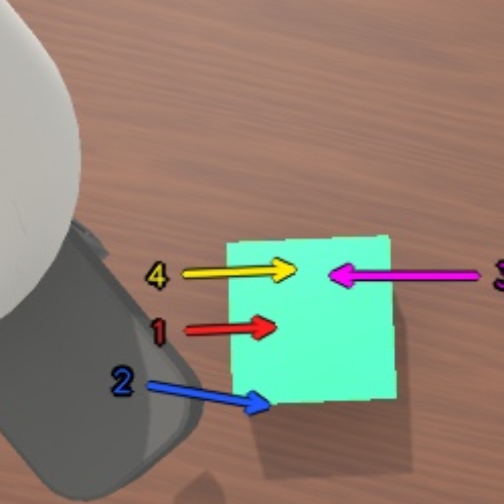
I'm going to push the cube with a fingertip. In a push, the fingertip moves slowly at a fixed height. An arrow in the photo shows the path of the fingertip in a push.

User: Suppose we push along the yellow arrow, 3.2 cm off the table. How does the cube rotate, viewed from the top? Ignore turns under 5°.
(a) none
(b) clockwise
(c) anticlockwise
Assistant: b
